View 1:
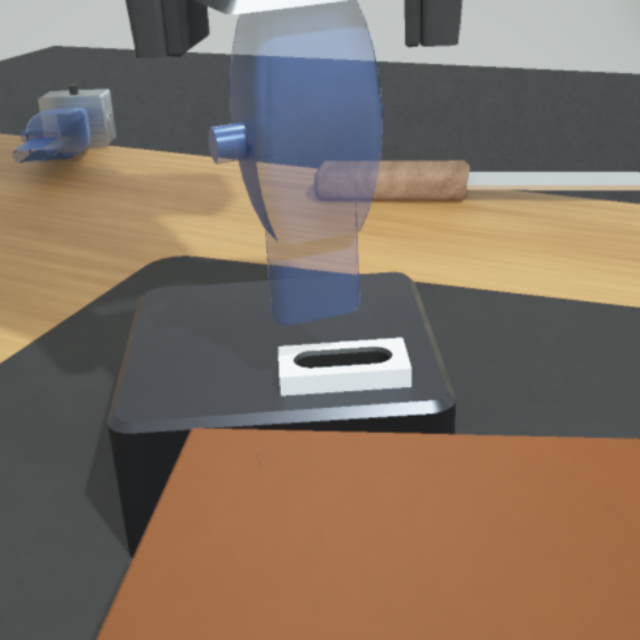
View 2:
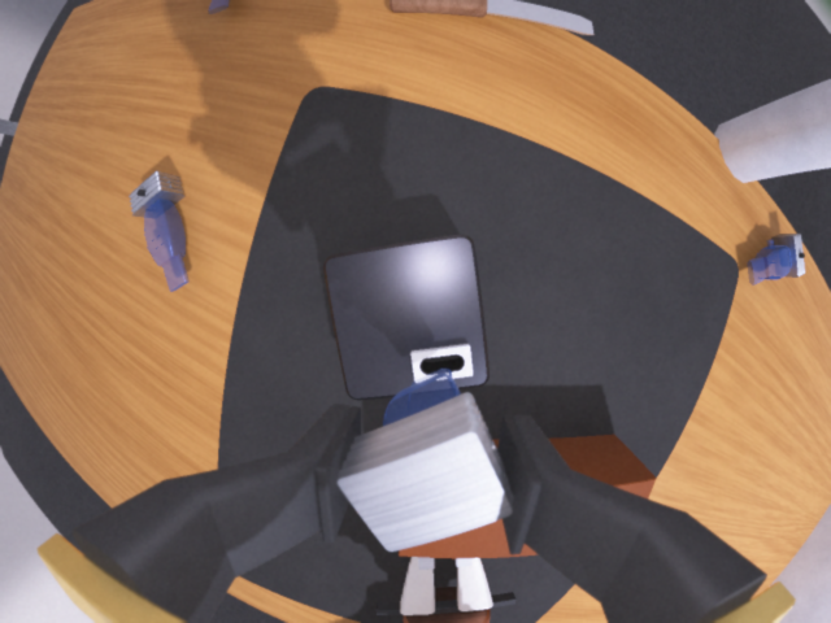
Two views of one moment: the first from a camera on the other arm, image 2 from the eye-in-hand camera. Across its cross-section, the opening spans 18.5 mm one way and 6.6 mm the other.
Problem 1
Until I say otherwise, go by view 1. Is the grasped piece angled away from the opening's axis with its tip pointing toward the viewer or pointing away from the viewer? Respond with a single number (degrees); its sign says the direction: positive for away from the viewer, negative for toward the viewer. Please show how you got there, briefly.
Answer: If it were straight, the grasped piece would be seen about 66° from end-on
It's seen about 66° from end-on
Its rear end leans 66 - 66 = 0°
Answer: 0
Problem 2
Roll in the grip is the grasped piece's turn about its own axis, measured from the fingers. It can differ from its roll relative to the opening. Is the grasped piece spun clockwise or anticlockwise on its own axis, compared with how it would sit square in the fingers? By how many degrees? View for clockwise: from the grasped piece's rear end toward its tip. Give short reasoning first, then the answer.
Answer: Across its tip, its midline runs from (275, 321) to (356, 305)
Square in the fingers, that would run from (274, 313) to (359, 313)
So it's rolled about 29° anticlockwise
Answer: anticlockwise, 29 degrees
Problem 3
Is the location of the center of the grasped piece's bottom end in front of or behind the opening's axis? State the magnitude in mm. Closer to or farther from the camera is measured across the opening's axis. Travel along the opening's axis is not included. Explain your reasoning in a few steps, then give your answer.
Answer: View 1: tip at (316, 313), opening at (342, 357)
View 2: tip at (431, 380), opening at (442, 364)
Let g be the gap along the axis, d the offset away from view 1's camera, and s the offset to the right in view 1
s ≈ -4.8 mm
In view 1 it looks 8.7 mm out along the axis: 0.89 g + 0.45 d + 0.01 s = 8.7
In view 2 it looks 6.0 mm out along the axis: 0.29 g - 0.96 d - 0.02 s = 6.0
Solving: g = 11.2 mm, d = -2.8 mm
Answer: in front, 2.8 mm
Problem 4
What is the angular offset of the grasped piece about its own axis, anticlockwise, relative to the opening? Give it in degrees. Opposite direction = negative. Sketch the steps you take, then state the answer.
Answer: Across its tip, its midline runs from (275, 321) to (356, 305)
Matched to the opening, that would run from (273, 316) to (359, 310)
So it's rolled about 18° anticlockwise
Answer: +18
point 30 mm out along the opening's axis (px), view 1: (336, 214)
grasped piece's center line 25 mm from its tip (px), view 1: (309, 188)
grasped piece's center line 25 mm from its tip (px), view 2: (430, 405)
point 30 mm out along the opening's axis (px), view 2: (443, 389)
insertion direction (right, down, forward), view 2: [0.08, -0.16, 0.98]
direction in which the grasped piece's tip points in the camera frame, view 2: [0.08, -0.16, 0.98]
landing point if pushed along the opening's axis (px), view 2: (431, 371)
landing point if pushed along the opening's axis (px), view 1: (319, 364)
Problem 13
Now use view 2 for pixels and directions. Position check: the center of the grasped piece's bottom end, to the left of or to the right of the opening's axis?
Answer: left
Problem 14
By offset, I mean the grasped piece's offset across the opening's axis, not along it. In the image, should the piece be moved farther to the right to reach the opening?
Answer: Yes
